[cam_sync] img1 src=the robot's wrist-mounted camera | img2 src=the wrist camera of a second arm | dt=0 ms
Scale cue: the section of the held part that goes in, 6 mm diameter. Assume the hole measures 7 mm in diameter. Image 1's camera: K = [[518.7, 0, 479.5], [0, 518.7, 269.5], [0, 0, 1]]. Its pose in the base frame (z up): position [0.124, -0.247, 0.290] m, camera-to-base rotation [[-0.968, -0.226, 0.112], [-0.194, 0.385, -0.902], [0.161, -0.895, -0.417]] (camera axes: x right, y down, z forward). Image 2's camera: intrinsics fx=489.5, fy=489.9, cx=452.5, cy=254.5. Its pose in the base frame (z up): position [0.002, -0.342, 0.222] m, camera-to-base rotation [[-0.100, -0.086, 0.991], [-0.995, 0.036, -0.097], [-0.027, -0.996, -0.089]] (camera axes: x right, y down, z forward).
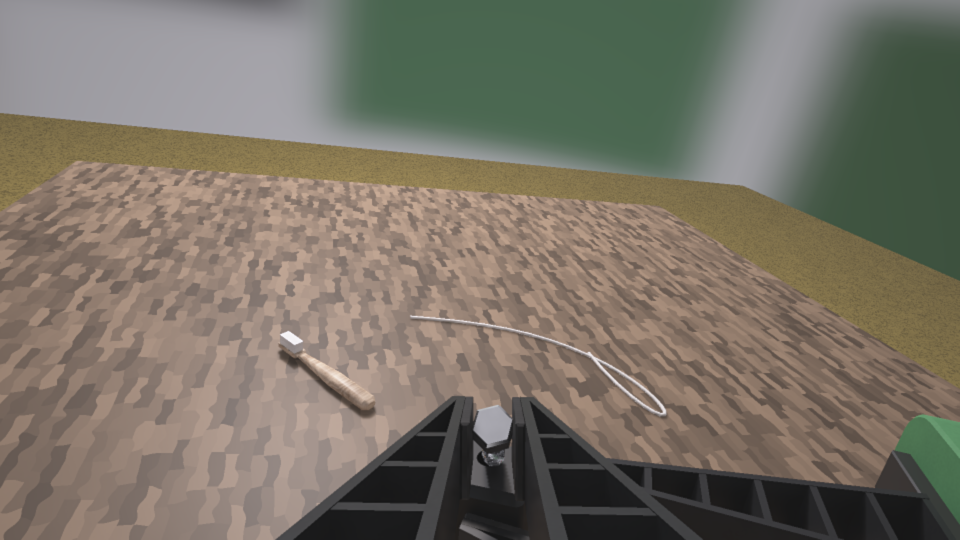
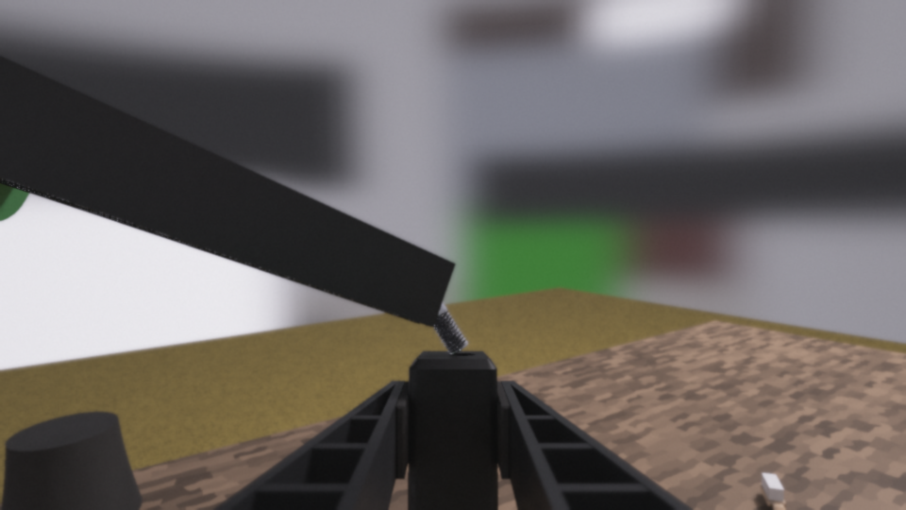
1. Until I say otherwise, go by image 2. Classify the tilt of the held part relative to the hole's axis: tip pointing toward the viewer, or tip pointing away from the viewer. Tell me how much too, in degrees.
away, 9°

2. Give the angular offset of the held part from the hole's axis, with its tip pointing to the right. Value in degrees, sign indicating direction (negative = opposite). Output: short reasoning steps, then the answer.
Tip at [459, 348]
10 mm back along its center line: [438, 316]
If it were straight, that would be at [459, 309]
The difference has a component of 20.2 px to the left
At about 3.87 px/mm, that's 20.2 / 3.87 = 5.2 mm
Its tail end leans asin(5.2 / 10) = 31° that way, so its tip points to the right
Answer: +31

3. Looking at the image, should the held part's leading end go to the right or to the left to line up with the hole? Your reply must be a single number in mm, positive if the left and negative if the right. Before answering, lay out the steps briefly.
Tip at [459, 348], hole at [462, 354]
Gap along the axis ≈ 1.6 mm
Pushed straight in, it lands at [459, 355]
Its miss has a component of 3.0 px to the left
Scale that way ≈ 3.86 px/mm
Offset = 3.0 / 3.86 = 0.8 mm
Answer: -0.8

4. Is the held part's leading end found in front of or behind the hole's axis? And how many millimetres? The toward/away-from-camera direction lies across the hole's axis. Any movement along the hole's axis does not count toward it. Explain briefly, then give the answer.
Image 2: tip at [459, 348], hole at [462, 354]
Image 1: tip at [493, 456], hole at [489, 457]
Let g be the gap along the axis, d the offset away from image 2's camera, and s the offset to the right in image 2
s ≈ -0.8 mm
In image 2 it looks 1.4 mm out along the axis: 0.99 g + 0.1 d = 1.4
In image 1 it looks 1.2 mm across the axis (right is positive): -0.96 d + 0.28 s = 1.2
Solving: g = 1.6 mm, d = -1.5 mm
Answer: in front, 1.5 mm
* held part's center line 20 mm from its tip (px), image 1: [492, 429]
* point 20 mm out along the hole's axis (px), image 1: [489, 395]
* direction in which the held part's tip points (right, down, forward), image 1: [0.03, 0.60, 0.80]
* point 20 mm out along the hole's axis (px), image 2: [462, 277]
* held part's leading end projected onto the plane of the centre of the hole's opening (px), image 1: [493, 460]
